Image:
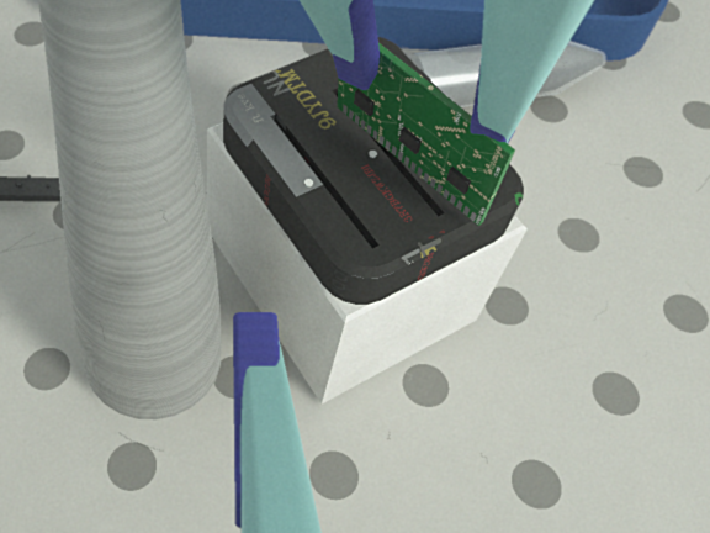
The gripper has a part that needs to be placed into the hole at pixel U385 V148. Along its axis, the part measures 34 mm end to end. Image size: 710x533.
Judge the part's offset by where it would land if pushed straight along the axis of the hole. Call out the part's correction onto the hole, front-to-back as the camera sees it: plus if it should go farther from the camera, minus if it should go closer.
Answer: +6.1 mm
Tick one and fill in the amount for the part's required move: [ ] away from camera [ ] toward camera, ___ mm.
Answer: Away from camera, 6.1 mm
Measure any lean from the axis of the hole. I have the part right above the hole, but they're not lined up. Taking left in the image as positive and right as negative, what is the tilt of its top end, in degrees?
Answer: 3°
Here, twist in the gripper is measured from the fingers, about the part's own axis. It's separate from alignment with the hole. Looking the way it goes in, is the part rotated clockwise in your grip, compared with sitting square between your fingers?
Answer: Yes
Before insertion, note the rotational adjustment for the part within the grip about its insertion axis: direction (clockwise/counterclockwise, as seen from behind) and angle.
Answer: Counterclockwise, 14°
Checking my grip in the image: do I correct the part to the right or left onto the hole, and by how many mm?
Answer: Left, 5.9 mm
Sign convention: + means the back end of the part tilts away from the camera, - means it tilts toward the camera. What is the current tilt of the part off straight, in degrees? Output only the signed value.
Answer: -12
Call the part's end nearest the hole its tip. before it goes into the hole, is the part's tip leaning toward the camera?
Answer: no
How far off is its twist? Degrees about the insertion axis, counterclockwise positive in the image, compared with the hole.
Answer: +13
